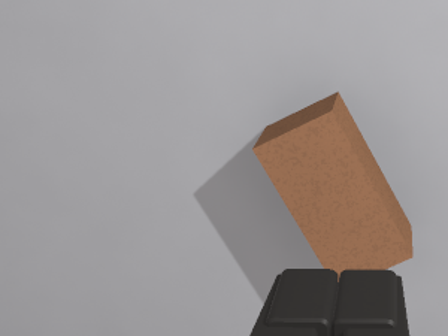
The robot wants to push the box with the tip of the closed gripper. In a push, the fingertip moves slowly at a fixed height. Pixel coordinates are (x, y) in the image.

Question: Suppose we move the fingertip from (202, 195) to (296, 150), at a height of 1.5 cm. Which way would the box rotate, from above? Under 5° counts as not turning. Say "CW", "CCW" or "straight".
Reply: CW
